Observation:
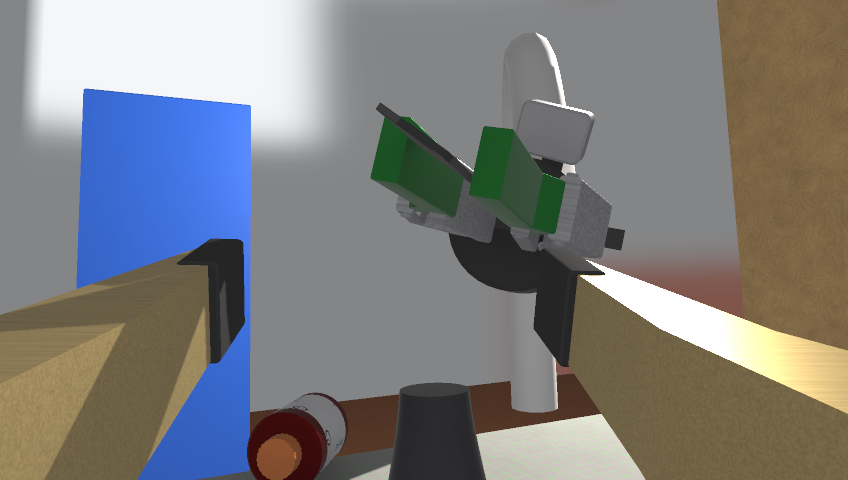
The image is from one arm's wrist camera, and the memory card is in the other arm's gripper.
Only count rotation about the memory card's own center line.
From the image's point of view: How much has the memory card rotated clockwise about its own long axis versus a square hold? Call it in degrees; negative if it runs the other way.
26
